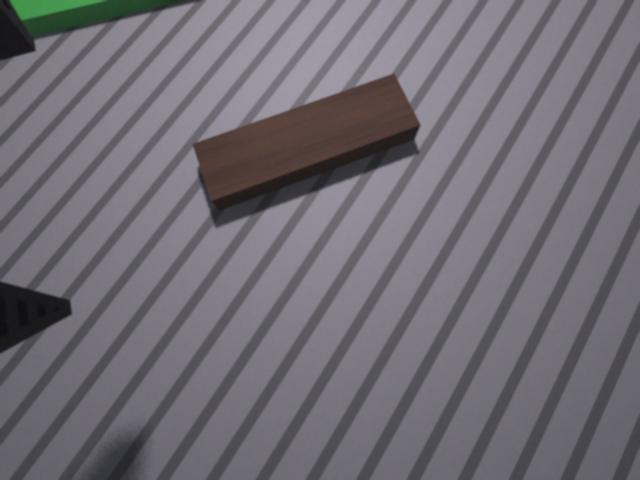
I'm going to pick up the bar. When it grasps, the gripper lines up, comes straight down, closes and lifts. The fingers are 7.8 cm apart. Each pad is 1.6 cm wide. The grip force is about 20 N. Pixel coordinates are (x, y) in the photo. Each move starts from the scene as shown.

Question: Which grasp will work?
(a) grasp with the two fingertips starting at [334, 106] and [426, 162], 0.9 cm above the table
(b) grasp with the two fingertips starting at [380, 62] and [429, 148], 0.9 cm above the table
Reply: (b)
